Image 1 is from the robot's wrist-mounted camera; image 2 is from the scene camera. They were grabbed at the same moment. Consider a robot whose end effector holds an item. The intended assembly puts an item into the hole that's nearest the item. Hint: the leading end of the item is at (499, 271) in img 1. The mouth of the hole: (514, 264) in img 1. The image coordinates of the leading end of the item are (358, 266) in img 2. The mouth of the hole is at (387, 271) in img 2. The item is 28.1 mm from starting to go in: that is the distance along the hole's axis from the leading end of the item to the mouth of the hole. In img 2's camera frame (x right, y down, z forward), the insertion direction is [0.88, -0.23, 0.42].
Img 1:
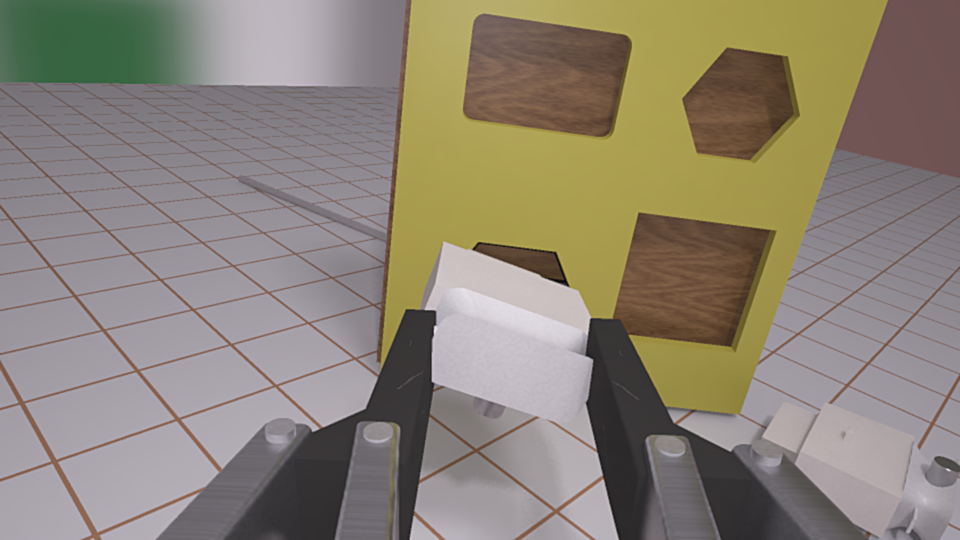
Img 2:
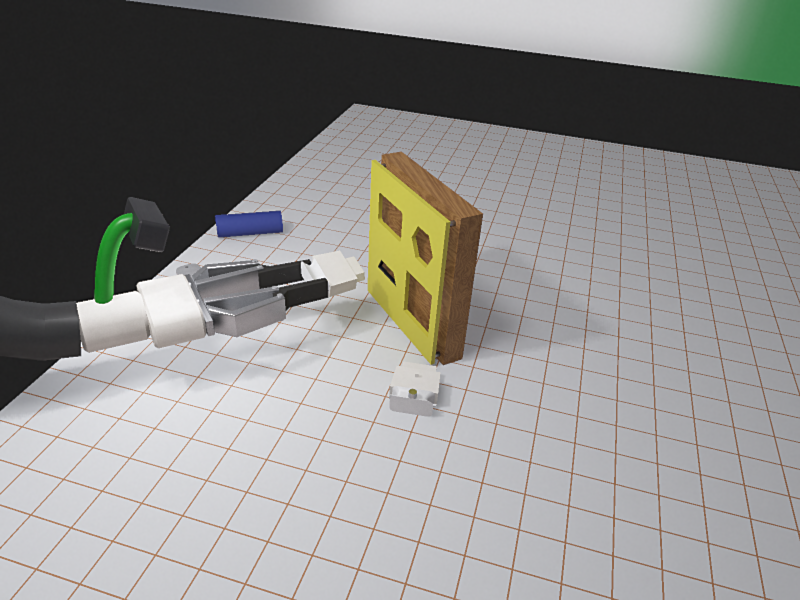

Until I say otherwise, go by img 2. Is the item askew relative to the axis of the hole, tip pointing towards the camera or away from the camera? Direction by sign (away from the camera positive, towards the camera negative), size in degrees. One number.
1

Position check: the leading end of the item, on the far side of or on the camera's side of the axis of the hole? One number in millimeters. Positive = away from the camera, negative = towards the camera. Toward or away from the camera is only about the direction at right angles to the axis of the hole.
1

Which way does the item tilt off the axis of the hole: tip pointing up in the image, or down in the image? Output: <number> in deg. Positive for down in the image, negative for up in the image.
-1

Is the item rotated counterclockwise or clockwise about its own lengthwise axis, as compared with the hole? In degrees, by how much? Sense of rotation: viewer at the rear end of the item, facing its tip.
14° clockwise

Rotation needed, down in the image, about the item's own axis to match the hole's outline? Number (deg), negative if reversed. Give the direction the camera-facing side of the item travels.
-14
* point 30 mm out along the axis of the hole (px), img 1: (519, 302)
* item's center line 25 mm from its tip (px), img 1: (504, 310)
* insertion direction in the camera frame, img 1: [-0.01, -0.40, 0.92]
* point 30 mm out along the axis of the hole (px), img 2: (360, 277)
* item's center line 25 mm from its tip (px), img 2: (335, 272)
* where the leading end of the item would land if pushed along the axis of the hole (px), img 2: (384, 260)
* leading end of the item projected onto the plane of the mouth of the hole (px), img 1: (497, 238)
